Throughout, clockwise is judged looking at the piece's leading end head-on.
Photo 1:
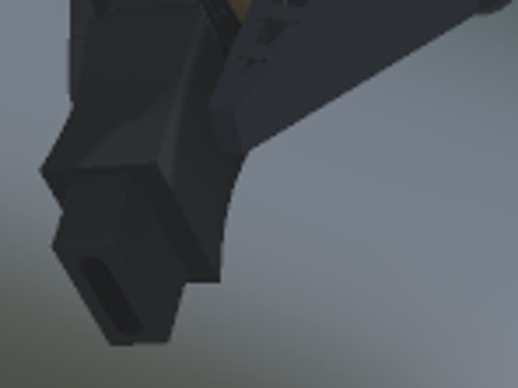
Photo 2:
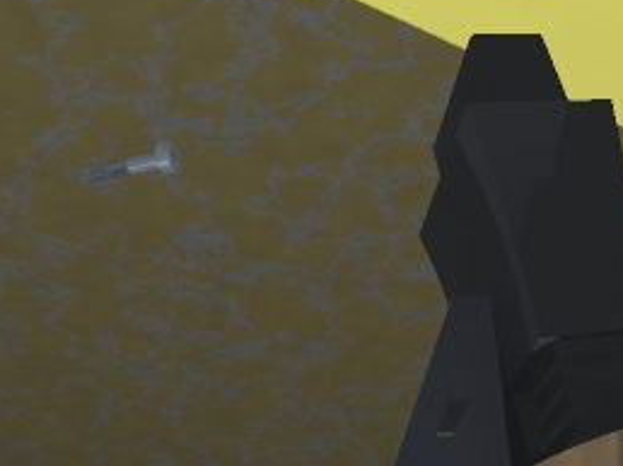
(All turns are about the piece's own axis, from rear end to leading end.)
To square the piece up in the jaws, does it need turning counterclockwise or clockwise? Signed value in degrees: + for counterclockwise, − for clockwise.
-6
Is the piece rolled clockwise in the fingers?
No
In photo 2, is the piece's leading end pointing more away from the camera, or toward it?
Away
